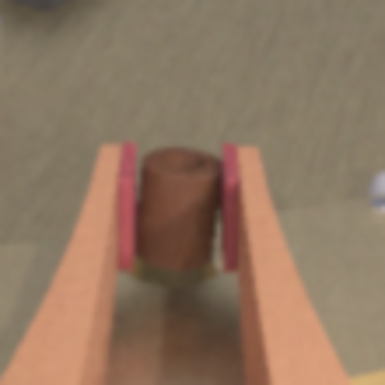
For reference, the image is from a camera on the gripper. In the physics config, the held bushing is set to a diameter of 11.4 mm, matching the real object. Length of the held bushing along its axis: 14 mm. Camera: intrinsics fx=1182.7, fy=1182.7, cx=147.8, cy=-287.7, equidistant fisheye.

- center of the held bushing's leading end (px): [173, 252]
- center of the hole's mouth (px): [172, 264]
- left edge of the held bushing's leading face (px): [132, 248]
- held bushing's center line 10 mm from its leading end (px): [180, 189]
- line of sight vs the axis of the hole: 63 degrees
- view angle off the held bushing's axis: 64 degrees
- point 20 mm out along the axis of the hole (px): [174, 137]
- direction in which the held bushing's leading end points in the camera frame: [-0.09, 1.00, 0.00]
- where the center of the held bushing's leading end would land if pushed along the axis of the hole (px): [172, 274]
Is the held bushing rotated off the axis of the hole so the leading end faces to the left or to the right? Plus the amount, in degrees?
left, 5 degrees
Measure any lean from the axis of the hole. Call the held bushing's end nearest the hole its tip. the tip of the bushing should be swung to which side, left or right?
right
